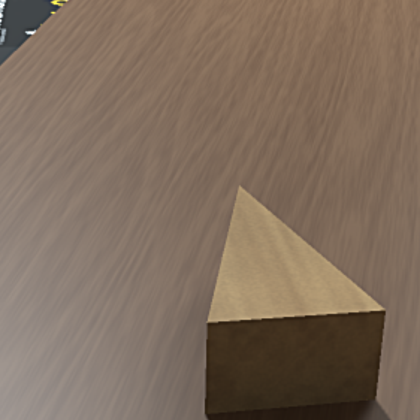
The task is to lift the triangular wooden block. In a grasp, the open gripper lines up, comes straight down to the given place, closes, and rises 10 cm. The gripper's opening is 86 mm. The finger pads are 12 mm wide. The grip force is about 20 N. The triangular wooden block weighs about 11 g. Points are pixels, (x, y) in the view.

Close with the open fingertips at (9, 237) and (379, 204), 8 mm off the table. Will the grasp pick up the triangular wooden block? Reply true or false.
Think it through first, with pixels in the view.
Way in: clear.
Between the pads: nothing. They close 3 mm to the side of it.
Answer: false
